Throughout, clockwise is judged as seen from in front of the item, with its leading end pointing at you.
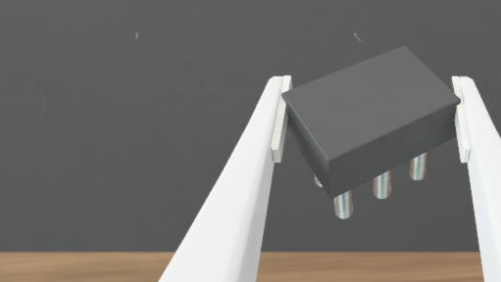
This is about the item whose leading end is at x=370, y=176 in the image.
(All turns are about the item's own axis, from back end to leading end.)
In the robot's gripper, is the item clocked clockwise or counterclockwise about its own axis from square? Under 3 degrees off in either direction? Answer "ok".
clockwise
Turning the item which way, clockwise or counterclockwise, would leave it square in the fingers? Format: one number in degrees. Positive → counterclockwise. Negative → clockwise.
+31.4
